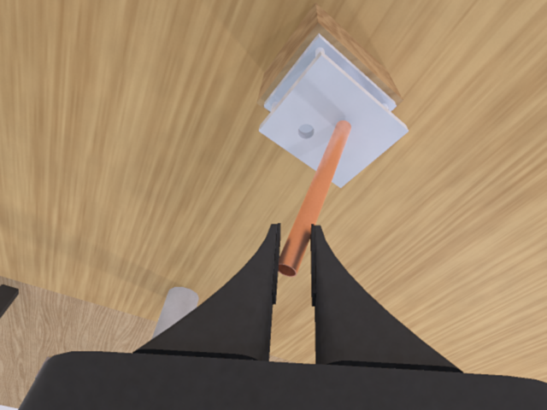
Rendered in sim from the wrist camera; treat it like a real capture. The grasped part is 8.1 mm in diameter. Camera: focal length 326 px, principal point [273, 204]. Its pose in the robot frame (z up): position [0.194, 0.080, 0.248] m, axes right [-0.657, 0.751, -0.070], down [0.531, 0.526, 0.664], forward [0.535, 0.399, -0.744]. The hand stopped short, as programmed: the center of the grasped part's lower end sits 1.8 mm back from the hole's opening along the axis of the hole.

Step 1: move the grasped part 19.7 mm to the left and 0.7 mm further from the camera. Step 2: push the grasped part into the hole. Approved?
No. Swing the grasped part's rear end 18° to the right and 4° nearer to the camera, pivoting on its tip. Then make that move, and push it straight in.

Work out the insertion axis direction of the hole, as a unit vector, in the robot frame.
[0.00, 0.00, -1.00]

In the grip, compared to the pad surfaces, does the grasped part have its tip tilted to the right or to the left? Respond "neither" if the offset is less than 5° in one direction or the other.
Right

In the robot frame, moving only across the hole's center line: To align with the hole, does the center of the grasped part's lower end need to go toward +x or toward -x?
+x

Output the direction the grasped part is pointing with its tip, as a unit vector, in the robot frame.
[-0.29, 0.14, -0.95]
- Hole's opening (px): [306, 131]
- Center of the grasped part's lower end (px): [343, 127]
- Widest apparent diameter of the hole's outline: 16 px
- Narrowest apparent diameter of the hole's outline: 14 px
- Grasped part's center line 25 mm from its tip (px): [331, 156]
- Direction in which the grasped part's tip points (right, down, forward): [0.36, -0.71, 0.60]
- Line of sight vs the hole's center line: 29°
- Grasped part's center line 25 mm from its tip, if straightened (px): [348, 153]
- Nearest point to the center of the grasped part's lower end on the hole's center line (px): [306, 133]
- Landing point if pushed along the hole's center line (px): [343, 125]
